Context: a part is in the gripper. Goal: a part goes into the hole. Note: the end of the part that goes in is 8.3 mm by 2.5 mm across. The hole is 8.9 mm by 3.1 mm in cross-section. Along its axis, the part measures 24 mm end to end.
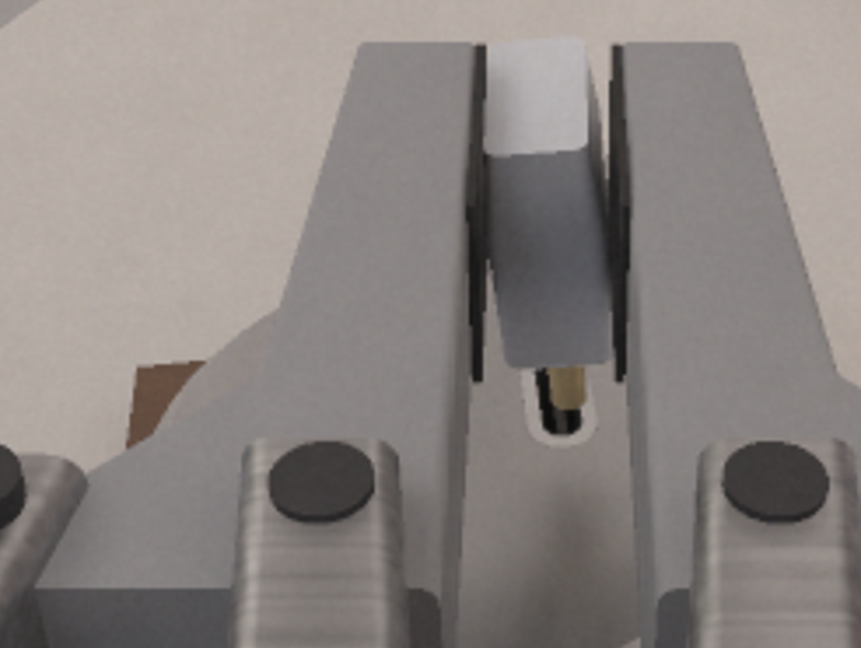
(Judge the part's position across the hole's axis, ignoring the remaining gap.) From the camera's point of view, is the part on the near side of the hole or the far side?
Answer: The near side.
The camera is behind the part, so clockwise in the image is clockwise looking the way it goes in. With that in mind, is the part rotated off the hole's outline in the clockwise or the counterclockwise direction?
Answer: It's rotated off in the clockwise direction.
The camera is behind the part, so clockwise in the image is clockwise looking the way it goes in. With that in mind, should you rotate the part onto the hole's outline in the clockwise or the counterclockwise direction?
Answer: Rotate it in the counterclockwise direction.
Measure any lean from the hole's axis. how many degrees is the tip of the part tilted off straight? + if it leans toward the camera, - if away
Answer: -1.7°
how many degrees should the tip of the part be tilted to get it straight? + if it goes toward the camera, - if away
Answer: +1.7°
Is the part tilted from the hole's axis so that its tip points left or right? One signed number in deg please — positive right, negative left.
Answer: 3.2
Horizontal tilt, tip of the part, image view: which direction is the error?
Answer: Right
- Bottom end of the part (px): (569, 371)
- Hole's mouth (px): (558, 397)
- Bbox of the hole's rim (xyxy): [534, 359, 582, 437]
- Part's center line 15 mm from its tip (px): (549, 207)
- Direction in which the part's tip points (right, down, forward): [0.09, 0.78, 0.62]
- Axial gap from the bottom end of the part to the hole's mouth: 8 mm
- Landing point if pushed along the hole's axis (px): (572, 447)
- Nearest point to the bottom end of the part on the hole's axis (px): (554, 321)
